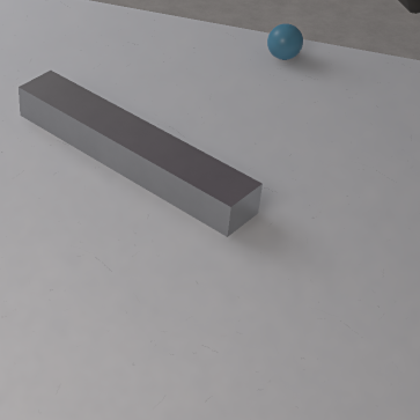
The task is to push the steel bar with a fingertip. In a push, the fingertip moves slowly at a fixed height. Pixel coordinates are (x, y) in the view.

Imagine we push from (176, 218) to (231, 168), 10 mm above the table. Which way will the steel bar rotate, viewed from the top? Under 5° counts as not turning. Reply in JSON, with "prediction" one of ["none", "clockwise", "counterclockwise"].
{"prediction": "counterclockwise"}
